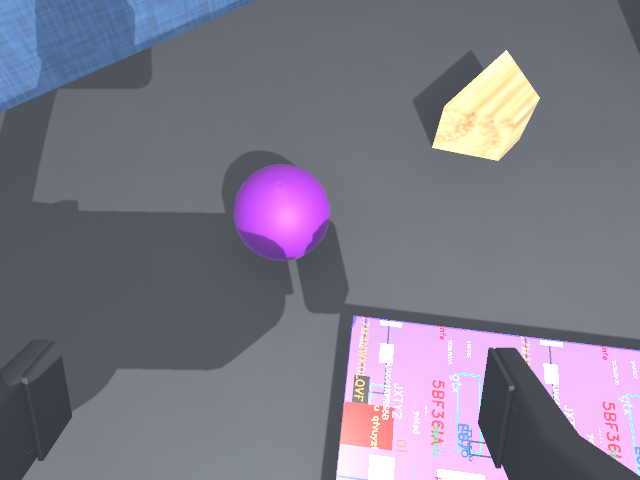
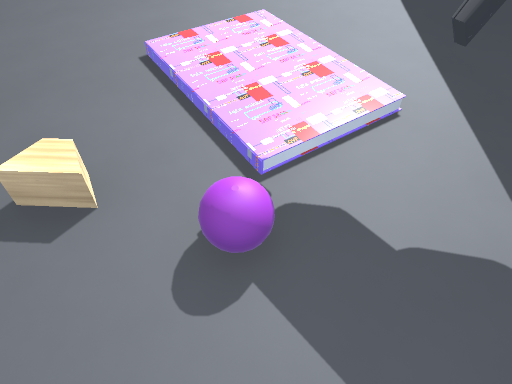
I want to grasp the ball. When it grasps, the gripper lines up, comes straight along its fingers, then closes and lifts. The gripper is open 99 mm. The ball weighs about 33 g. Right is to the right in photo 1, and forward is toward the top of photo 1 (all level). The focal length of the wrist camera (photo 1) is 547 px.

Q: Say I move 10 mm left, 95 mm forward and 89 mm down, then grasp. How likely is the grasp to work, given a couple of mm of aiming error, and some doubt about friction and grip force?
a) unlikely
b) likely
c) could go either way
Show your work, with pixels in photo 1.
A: Open fingertips: (165, 227) and (379, 231)
Their height above the table: 33 mm
Way in: clear.
The fingers overlap it by 6 mm from their tips.
They meet a corner or a slope.
That's too steep for friction to hold.
Answer: a

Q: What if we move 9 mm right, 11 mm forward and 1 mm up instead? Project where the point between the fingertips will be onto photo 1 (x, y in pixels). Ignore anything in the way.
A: (313, 336)
